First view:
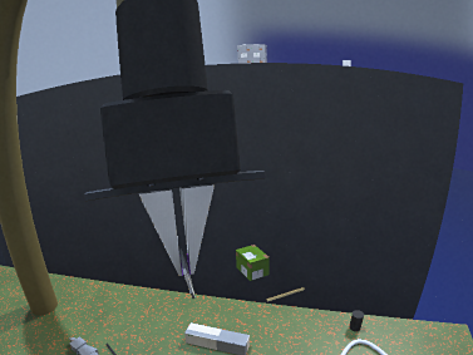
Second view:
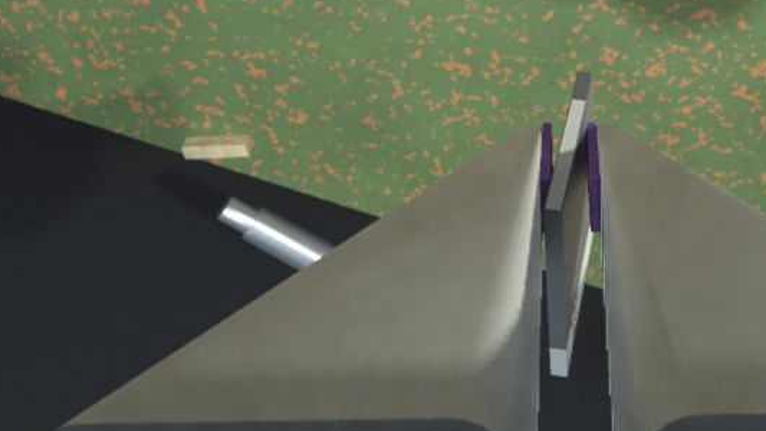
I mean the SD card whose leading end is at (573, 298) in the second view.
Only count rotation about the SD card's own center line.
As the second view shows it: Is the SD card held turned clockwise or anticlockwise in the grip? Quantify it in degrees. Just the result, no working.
clockwise, 10 degrees
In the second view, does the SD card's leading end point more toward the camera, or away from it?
away
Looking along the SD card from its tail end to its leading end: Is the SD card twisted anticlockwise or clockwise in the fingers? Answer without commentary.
clockwise
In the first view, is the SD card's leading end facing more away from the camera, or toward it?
toward
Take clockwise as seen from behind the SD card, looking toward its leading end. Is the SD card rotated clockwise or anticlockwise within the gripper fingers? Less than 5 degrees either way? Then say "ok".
clockwise
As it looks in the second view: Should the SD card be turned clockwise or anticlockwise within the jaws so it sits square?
anticlockwise
